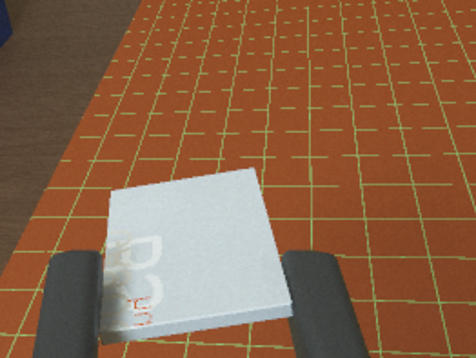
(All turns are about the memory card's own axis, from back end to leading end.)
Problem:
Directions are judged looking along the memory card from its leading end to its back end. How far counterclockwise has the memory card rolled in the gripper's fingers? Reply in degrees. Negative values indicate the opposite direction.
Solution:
-10.4

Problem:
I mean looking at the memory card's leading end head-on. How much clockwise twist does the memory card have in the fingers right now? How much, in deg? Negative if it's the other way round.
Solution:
+10.4

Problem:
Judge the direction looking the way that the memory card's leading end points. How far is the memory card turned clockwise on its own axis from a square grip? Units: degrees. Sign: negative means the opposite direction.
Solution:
-10.4

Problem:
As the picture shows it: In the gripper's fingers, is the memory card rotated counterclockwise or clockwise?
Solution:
counterclockwise
